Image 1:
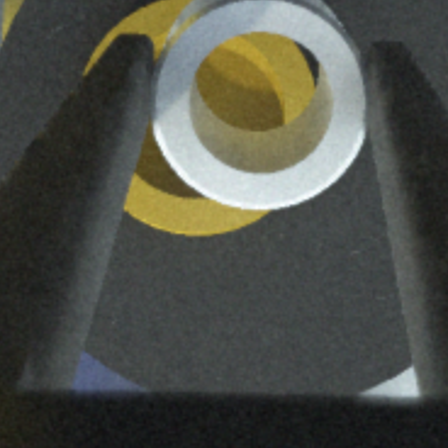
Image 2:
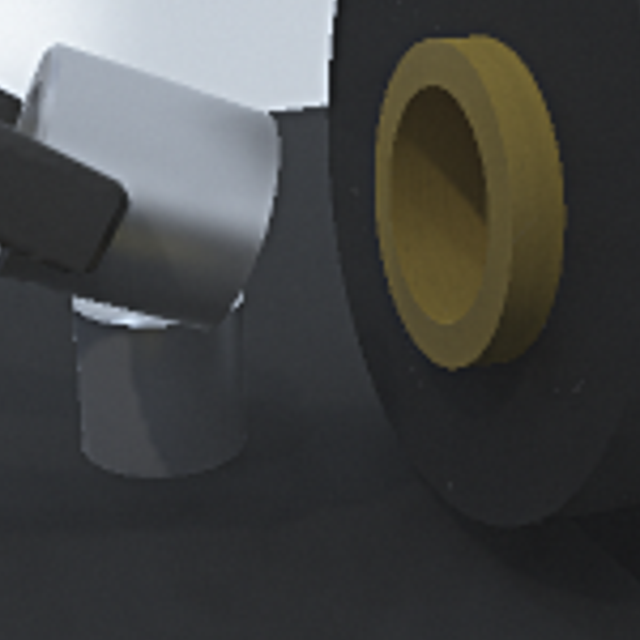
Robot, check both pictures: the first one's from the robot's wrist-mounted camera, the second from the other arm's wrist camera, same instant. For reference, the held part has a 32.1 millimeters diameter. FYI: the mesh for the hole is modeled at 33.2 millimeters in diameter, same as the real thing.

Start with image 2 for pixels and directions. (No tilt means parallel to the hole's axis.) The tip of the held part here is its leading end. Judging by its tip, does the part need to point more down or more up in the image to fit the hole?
up
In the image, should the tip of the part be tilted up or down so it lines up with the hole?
up
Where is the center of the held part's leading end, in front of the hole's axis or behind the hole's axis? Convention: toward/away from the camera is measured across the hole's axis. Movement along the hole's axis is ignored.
behind
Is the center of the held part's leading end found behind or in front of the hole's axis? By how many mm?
behind, 11.5 mm
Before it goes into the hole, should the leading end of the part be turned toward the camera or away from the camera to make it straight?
toward
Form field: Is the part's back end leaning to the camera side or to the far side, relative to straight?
The back end leans 4° to the camera side.
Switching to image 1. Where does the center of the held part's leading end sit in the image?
(257,70)
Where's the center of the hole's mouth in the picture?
(197,111)
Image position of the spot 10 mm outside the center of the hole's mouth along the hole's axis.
(195,102)
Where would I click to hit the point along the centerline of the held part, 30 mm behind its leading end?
(260,102)
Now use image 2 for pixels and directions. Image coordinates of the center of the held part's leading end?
(231,220)
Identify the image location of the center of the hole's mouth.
(434,206)
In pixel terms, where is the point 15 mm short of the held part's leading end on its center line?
(131,191)
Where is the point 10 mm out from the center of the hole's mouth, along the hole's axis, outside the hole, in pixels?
(367,211)
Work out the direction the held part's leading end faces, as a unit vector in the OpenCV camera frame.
[0.90, 0.25, 0.36]
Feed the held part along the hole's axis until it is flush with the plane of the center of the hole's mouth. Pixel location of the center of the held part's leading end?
(402,206)
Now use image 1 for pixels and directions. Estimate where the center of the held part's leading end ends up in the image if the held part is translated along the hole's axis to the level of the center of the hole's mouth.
(256,99)
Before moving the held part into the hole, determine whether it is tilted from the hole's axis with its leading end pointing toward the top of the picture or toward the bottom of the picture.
up
